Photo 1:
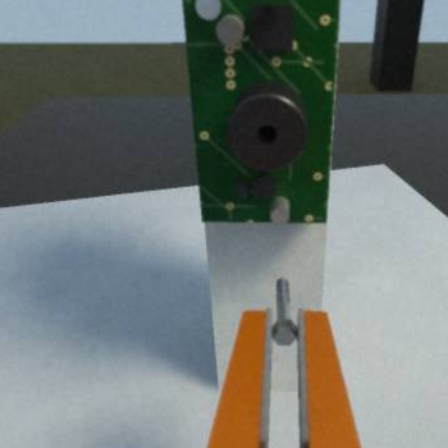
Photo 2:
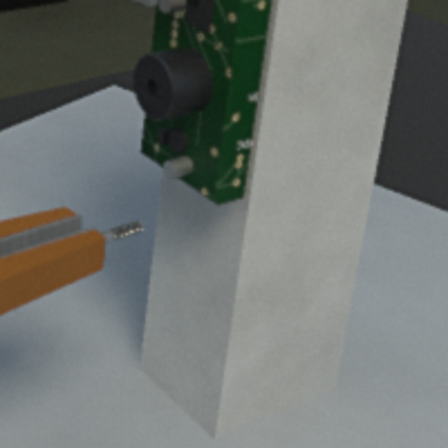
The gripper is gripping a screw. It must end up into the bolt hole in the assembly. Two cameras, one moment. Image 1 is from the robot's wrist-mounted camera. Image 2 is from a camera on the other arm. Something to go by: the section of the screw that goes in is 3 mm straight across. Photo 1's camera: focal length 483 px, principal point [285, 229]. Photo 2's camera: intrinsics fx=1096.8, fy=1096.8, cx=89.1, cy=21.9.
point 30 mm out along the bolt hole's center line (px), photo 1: [260, 204]
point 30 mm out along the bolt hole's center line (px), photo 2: [44, 108]
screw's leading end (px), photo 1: [282, 282]
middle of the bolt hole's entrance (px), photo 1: [267, 134]
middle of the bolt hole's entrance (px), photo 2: [152, 87]
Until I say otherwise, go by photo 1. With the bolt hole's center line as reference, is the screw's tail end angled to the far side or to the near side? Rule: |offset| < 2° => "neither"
neither
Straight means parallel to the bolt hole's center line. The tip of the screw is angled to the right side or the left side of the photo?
It is angled to the left side.
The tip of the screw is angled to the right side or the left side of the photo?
It is angled to the left side.
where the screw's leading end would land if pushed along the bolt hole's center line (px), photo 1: [282, 277]
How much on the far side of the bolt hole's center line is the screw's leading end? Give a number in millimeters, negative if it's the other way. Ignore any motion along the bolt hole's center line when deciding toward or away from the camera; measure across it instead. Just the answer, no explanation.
35.0
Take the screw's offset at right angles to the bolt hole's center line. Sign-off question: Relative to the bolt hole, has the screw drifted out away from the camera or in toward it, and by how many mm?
Out away from the camera, 35.0 mm
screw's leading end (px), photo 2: [139, 226]
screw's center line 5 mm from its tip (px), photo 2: [123, 231]
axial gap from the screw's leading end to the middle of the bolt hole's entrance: 1.9 mm
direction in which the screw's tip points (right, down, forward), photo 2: [0.80, -0.13, 0.58]
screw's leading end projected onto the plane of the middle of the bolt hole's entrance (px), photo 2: [145, 224]
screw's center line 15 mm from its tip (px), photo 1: [284, 326]
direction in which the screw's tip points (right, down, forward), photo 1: [-0.03, -0.51, 0.86]
